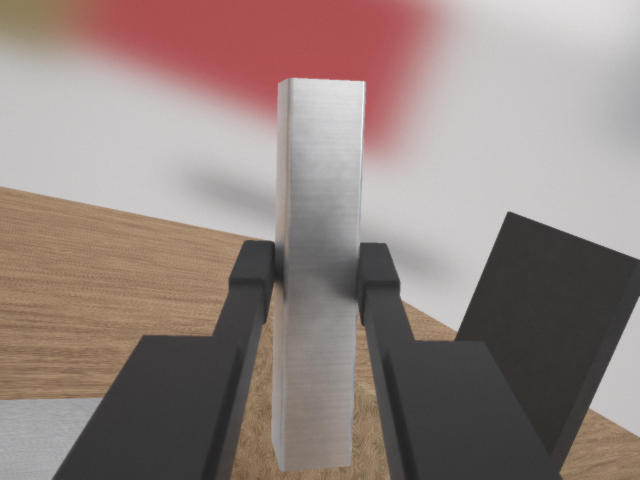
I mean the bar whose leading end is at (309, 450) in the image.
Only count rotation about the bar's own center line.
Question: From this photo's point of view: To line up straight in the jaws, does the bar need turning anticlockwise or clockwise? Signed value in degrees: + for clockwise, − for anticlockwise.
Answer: 11.6
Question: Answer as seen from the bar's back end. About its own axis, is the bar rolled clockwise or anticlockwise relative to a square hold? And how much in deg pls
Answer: Anticlockwise, 11.6°
